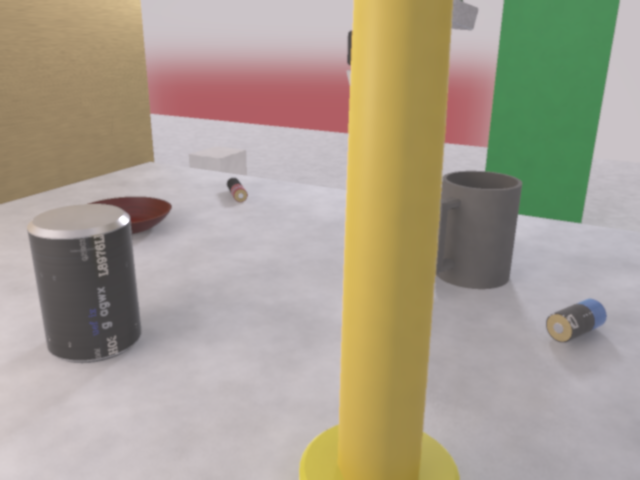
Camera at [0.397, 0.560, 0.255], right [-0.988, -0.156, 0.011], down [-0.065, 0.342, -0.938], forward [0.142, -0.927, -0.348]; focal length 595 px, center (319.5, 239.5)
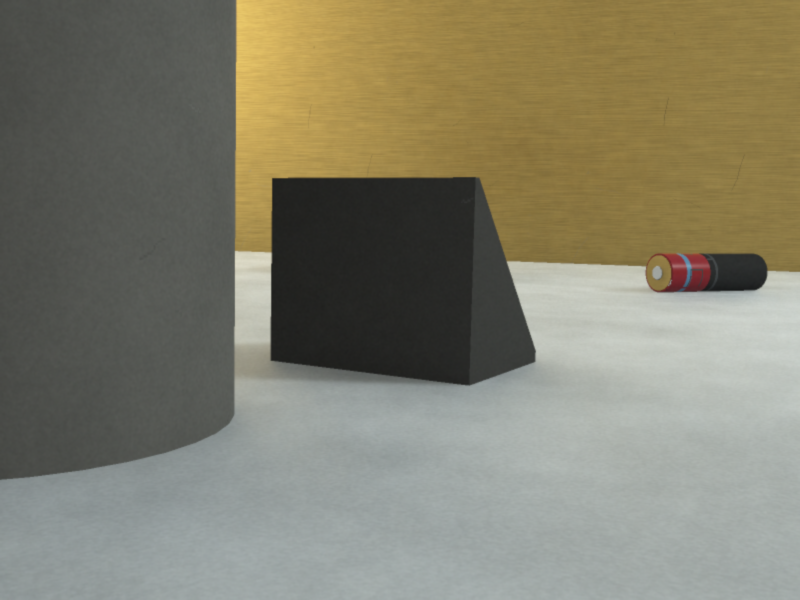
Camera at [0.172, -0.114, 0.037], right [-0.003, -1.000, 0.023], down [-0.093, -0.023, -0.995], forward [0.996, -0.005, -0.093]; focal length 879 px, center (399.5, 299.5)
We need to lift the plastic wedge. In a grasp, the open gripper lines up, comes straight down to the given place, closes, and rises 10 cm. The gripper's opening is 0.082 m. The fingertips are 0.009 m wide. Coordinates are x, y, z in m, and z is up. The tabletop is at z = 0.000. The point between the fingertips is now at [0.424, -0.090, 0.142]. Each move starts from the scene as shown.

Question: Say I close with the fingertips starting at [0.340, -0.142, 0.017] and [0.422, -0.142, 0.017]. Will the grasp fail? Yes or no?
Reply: Yes

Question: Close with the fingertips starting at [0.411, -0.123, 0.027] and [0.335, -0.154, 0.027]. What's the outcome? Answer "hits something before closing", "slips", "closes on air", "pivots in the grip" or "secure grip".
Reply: slips
